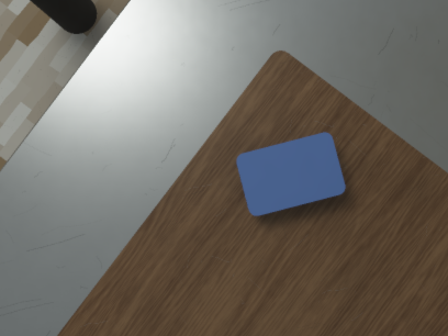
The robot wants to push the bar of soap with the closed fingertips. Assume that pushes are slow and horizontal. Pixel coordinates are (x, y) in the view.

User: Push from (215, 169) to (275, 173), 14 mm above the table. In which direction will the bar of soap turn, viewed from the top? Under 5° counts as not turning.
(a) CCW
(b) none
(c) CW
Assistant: b
